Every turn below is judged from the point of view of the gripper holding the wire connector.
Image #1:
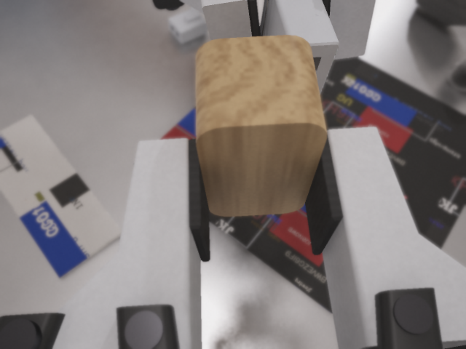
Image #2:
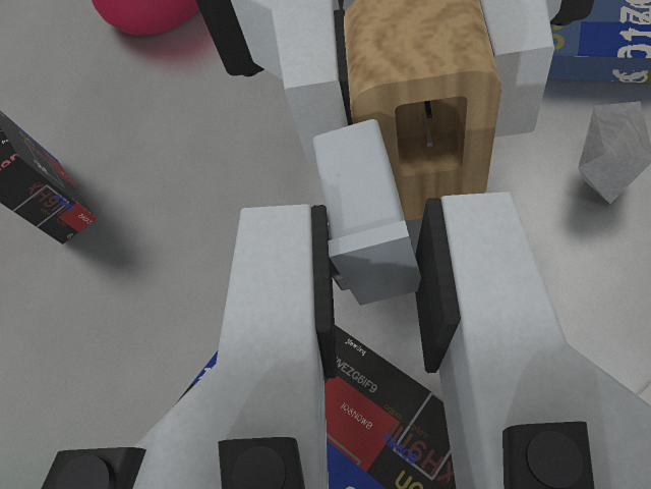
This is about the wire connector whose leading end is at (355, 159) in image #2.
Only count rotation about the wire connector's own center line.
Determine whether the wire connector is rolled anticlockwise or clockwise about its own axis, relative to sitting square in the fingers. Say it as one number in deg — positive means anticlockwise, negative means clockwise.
12
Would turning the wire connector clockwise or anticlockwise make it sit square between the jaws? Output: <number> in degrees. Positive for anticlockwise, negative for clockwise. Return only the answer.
-12
